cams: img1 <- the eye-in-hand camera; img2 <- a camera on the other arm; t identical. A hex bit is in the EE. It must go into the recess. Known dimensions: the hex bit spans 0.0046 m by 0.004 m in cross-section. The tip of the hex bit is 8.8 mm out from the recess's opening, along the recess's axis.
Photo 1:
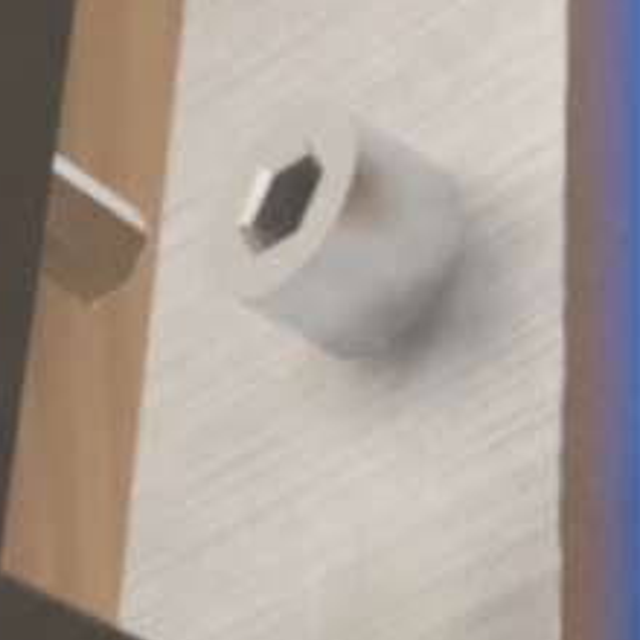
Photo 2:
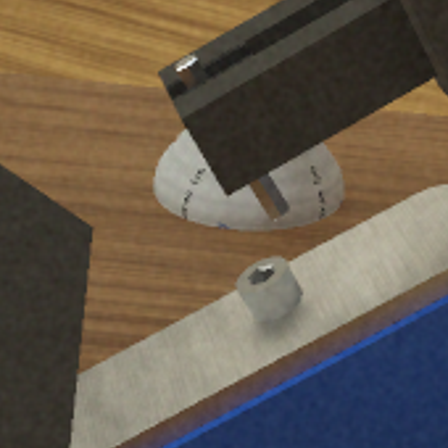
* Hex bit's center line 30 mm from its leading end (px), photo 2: [192, 73]
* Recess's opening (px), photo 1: [280, 198]
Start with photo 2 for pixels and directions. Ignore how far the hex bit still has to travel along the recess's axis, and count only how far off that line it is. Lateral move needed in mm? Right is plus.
-8.2 mm
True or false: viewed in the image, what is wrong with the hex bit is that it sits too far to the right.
True
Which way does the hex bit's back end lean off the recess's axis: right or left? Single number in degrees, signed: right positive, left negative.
-3
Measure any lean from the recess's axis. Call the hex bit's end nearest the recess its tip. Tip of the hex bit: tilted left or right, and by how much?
Right by 3°
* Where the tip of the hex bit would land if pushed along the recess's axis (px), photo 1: [273, 345]
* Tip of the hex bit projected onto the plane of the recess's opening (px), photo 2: [301, 252]
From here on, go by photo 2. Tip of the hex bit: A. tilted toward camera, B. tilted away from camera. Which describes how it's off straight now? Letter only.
A
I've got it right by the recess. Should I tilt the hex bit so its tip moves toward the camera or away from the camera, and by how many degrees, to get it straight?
Tip away from the camera, 4°
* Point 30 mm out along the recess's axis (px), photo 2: [184, 138]
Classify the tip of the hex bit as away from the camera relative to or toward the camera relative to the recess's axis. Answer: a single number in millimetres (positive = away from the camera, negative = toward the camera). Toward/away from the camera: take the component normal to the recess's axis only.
0.1
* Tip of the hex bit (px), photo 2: [280, 213]
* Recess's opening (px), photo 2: [261, 274]
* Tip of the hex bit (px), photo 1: [117, 261]
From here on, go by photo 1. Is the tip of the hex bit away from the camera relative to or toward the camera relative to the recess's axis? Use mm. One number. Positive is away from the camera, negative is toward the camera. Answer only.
-5.8
